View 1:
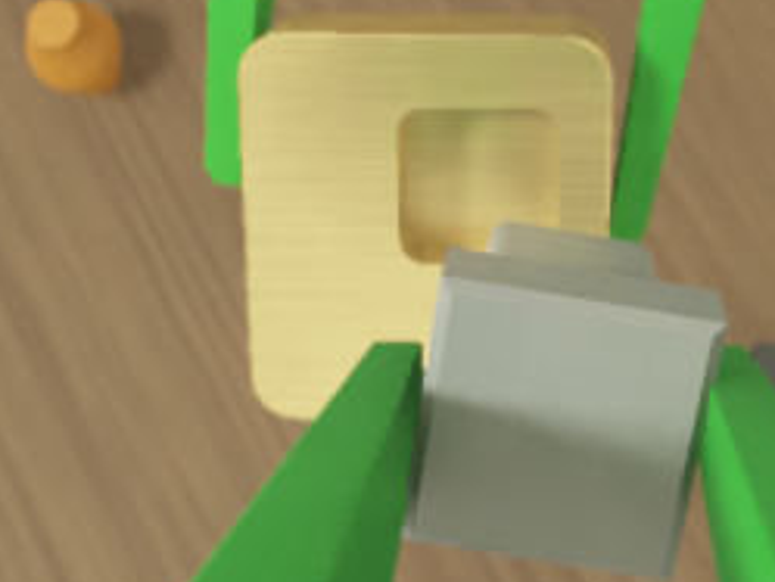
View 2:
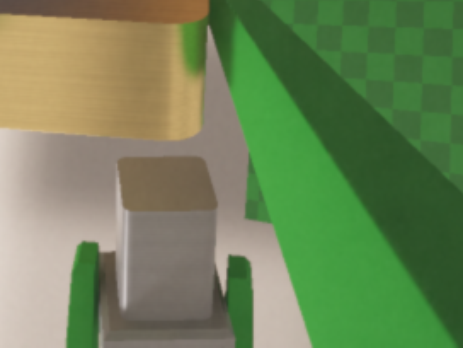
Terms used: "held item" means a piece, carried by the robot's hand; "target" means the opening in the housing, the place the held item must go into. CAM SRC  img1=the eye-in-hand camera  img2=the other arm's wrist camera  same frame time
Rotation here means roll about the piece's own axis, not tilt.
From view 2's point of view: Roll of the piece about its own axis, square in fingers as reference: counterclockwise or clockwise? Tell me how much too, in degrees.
9 degrees counterclockwise

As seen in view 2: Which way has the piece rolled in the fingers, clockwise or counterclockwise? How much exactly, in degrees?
9 degrees counterclockwise

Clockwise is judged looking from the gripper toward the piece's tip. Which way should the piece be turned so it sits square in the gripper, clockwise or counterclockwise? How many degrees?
9 degrees counterclockwise
